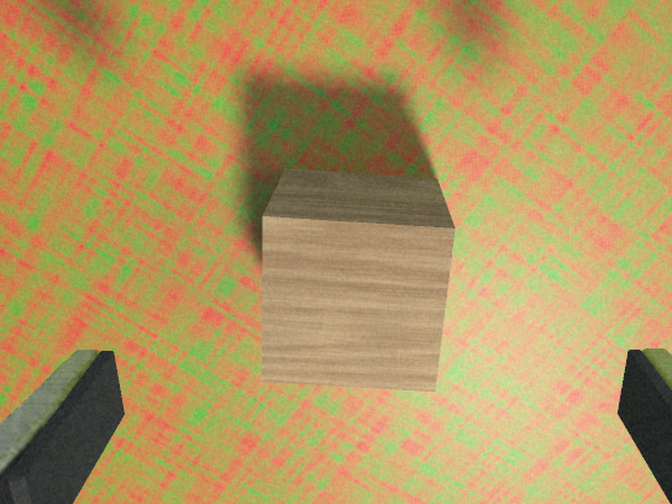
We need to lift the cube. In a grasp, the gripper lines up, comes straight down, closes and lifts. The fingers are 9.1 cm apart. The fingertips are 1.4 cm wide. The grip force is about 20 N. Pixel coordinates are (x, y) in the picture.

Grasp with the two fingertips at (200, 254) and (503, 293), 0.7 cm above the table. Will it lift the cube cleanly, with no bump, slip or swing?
Yes
